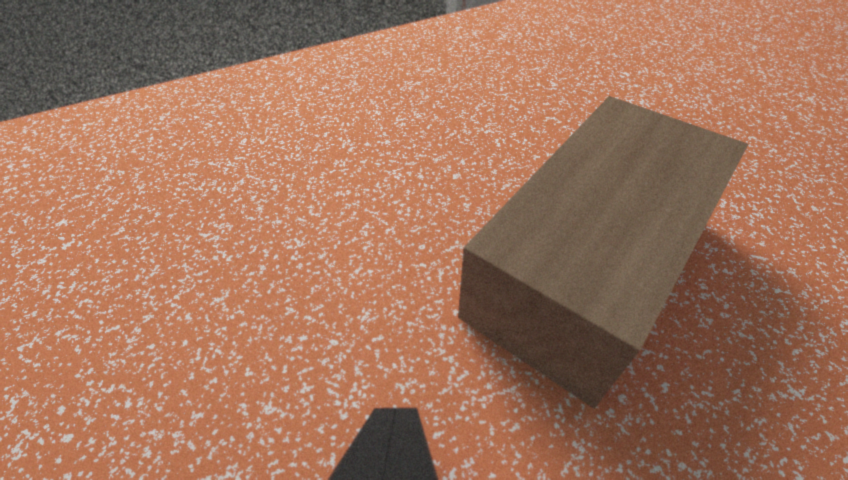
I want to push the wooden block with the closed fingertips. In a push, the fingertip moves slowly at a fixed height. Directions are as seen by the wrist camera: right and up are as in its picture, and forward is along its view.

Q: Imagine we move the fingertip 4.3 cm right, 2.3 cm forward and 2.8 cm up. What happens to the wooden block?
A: It slides along with almost no turn.

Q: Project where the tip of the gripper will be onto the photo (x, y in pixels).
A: (529, 305)
